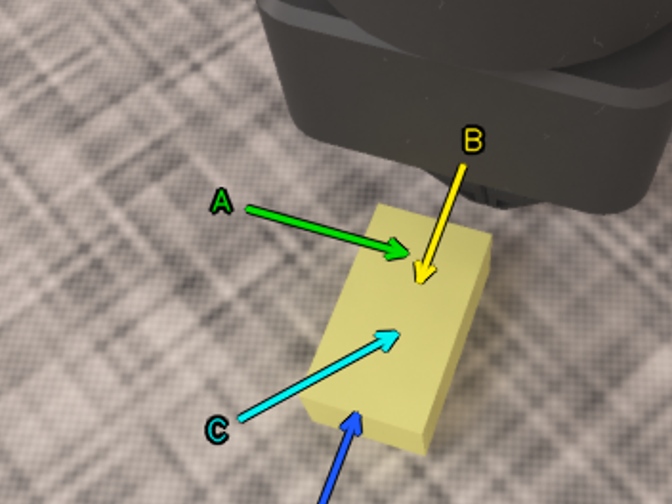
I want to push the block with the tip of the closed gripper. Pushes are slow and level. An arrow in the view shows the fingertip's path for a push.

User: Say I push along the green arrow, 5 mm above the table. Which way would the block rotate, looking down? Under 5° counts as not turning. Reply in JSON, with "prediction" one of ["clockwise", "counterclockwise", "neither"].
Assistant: {"prediction": "clockwise"}
